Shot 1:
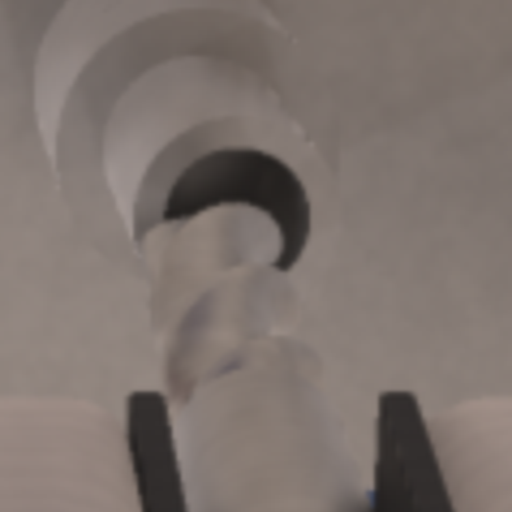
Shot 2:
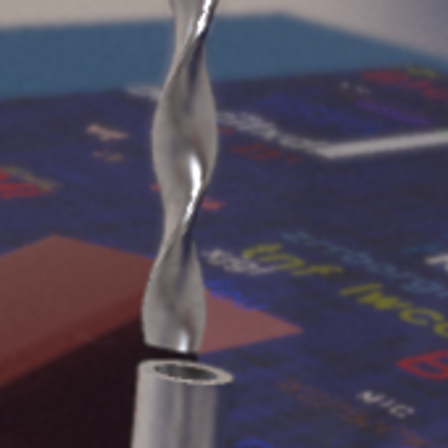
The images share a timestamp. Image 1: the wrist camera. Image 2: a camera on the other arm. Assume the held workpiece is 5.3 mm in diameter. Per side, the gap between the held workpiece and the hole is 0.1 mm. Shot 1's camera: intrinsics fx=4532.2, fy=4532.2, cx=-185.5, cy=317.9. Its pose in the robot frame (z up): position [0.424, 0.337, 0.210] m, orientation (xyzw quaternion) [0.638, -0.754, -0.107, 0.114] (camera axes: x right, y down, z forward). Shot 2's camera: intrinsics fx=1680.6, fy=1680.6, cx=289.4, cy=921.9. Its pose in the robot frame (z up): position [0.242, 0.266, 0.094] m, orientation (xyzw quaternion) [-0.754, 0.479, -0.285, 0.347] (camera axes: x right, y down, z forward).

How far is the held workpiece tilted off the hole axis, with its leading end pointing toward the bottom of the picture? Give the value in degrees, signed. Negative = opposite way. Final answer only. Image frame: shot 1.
0

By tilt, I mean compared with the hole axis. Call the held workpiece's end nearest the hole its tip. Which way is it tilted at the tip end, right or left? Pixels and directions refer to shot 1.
right

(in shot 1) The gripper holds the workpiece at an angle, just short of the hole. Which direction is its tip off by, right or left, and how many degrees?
Right, 3 degrees

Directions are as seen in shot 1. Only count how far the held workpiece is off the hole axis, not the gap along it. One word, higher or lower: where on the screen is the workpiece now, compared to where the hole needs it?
lower

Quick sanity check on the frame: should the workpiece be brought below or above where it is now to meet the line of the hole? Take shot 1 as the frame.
Above
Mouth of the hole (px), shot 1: x=237, y=219
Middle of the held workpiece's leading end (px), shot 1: x=210, y=247
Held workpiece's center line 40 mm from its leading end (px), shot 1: x=263, y=471
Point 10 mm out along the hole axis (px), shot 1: x=262, y=265
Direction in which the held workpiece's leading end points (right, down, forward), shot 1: [0.05, -0.18, 0.98]
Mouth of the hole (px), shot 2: x=185, y=372
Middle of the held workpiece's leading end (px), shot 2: x=172, y=346
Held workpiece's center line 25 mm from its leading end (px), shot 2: x=192, y=11
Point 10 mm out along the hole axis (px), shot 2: x=198, y=247
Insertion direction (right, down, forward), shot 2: [-0.13, 0.86, 0.49]
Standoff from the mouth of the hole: 2.0 mm
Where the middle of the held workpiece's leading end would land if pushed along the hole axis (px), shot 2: x=169, y=370
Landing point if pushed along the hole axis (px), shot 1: x=206, y=238

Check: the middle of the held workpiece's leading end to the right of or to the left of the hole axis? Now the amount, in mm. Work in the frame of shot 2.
Left, 1.4 mm

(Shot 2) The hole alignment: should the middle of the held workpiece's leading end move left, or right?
Right
